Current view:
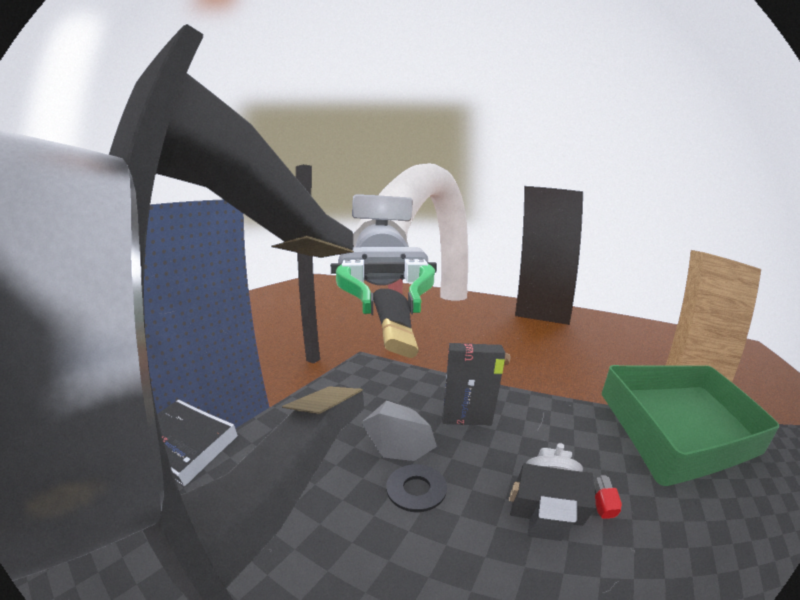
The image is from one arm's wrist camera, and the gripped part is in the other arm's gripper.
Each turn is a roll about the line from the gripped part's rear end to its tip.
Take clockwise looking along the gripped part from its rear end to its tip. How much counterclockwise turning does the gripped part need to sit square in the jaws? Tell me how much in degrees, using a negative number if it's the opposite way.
-24
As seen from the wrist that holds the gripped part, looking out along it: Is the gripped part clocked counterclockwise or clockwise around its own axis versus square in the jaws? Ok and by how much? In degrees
Counterclockwise, 24°
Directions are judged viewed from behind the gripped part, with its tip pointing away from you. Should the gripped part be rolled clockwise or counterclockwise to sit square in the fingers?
Clockwise
